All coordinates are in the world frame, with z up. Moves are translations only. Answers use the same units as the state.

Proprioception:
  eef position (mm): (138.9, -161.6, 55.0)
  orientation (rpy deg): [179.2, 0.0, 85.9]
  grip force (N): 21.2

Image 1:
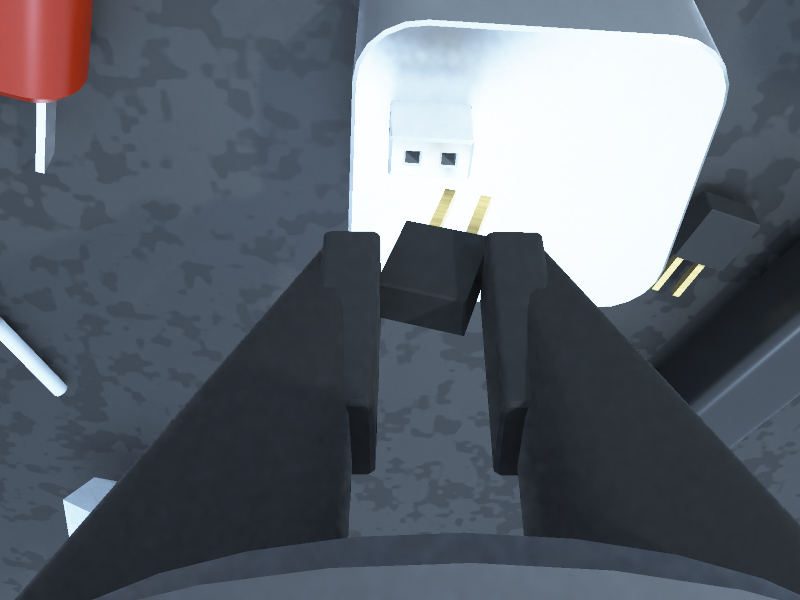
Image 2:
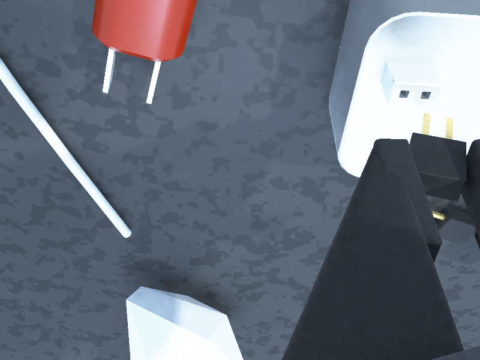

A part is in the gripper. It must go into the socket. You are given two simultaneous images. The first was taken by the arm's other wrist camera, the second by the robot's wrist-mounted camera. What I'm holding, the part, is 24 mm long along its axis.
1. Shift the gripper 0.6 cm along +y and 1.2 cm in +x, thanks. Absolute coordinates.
(150.9, -155.6, 55.0)
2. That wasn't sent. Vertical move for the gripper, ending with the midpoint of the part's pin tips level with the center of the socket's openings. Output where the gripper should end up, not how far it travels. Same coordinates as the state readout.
(138.9, -161.6, 51.3)
